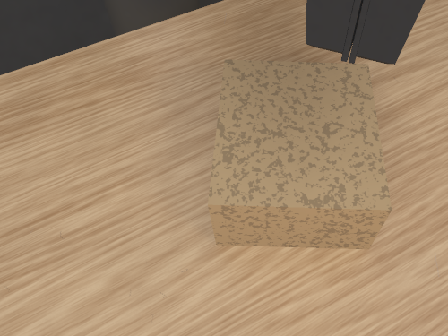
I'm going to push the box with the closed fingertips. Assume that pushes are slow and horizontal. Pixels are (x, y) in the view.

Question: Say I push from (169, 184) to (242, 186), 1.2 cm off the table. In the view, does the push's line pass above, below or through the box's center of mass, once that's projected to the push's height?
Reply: Below it

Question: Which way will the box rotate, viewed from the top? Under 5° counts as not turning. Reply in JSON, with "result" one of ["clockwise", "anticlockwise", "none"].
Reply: {"result": "anticlockwise"}
